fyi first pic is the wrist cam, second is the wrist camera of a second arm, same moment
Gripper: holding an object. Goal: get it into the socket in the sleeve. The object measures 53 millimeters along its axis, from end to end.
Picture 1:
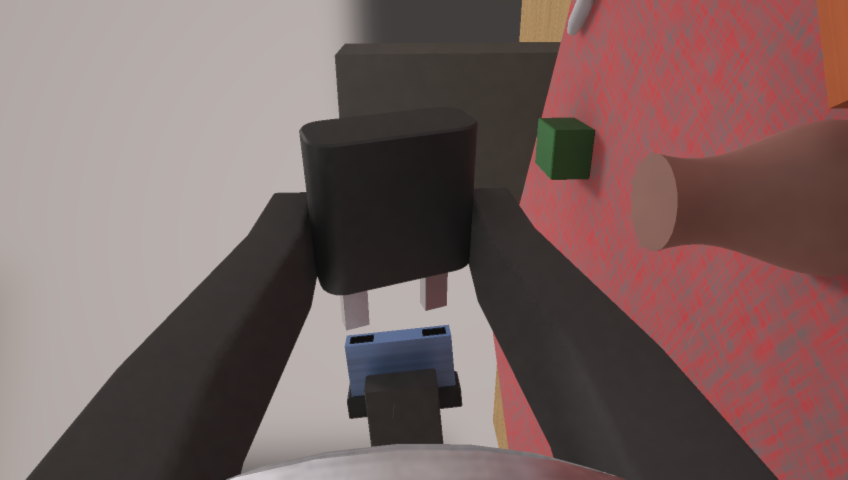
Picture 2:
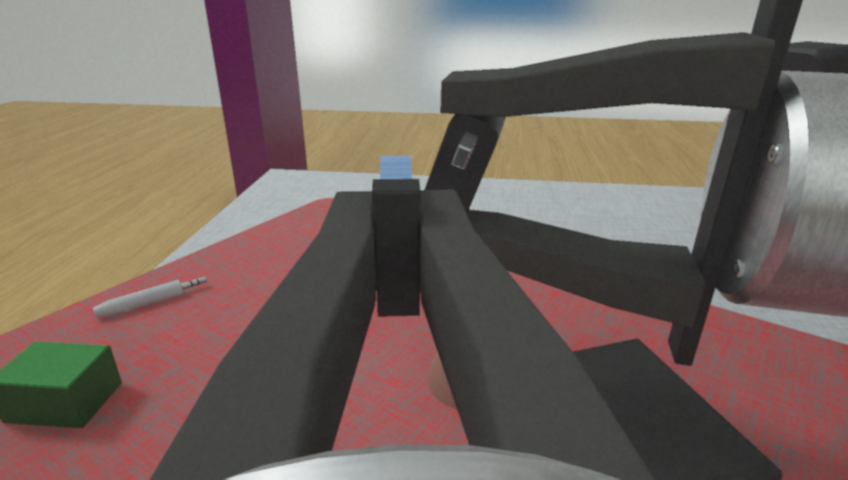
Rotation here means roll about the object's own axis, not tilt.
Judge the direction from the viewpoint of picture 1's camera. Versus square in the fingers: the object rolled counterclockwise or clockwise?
Counterclockwise

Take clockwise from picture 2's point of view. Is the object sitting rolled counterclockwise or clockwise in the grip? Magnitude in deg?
18° clockwise
